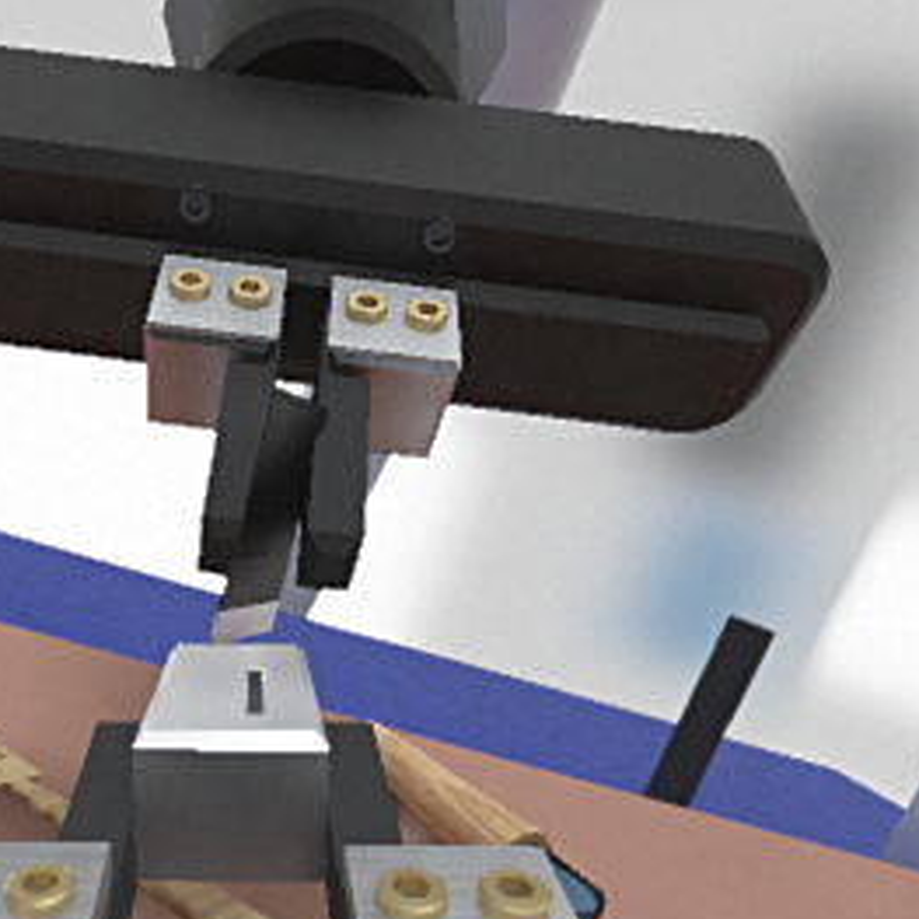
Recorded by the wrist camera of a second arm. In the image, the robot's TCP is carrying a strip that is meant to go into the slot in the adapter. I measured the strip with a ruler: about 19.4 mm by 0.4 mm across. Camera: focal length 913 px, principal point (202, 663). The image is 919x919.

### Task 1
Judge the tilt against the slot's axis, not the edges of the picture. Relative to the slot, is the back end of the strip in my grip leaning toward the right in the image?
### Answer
Yes
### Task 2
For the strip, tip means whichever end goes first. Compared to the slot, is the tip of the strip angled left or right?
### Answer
Left.
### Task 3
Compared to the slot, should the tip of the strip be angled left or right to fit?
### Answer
Right.
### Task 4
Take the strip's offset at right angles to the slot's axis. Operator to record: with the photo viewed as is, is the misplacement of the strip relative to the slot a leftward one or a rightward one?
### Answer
Leftward
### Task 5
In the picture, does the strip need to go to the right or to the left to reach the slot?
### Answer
It needs to go to the right.
